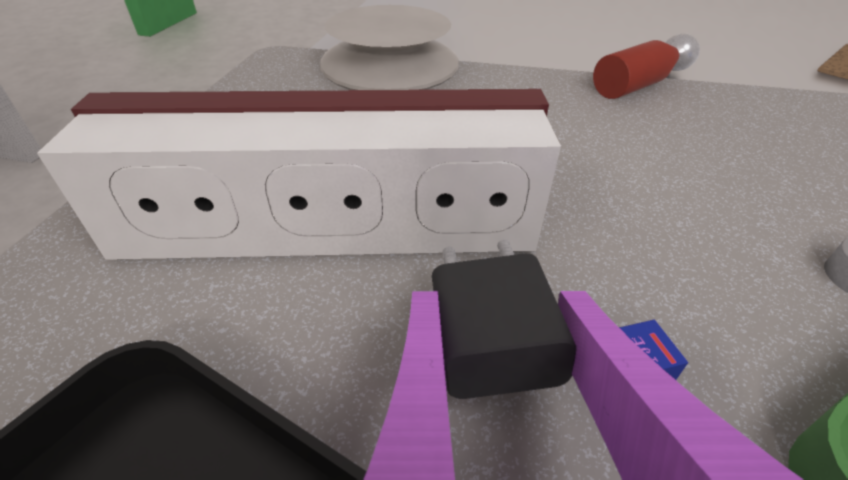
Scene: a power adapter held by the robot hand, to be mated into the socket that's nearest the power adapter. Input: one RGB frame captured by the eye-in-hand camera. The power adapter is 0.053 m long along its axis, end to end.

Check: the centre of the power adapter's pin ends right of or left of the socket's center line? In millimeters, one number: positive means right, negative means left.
-1.5

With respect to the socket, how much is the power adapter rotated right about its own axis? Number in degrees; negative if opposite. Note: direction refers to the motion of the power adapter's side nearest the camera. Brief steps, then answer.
Across its leading end, its midline runs from (442, 251) to (509, 242)
Matched to the socket, that would run from (442, 248) to (509, 245)
So it's rolled about 6° left
Final answer: -6

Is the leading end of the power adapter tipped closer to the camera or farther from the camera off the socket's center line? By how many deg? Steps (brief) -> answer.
If it were straight, the power adapter would be seen about 44° from end-on
It's seen about 39° from end-on
Its tail end leans 44 - 39 = 5° closer to the camera, so its leading end points farther from the camera
Final answer: 5° farther

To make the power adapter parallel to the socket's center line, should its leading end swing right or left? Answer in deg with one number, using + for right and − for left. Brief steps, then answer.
Leading end at (475, 247)
50 mm back along its center line: (508, 364)
If it were straight, that would be at (498, 376)
The difference has a component of 11.9 px right
At about 3.86 px/mm, that's 11.9 / 3.86 = 3.1 mm
Its tail end leans asin(3.1 / 50) = 4° that way, so its leading end points left
Final answer: 4

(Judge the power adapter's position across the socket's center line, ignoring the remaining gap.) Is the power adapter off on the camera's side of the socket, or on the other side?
the other side

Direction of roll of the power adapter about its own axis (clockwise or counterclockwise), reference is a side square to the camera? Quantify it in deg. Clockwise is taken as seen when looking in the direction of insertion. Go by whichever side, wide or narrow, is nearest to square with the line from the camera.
10° clockwise

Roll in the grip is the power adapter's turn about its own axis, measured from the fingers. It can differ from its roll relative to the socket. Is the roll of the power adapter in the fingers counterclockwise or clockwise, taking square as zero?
counterclockwise

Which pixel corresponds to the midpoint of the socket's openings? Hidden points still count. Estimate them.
(471, 200)

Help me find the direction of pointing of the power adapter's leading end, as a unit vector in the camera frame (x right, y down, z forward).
[-0.08, -0.59, 0.80]

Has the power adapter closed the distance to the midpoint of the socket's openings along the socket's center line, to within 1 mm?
no

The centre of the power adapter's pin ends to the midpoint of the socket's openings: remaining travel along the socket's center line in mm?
15.1 mm
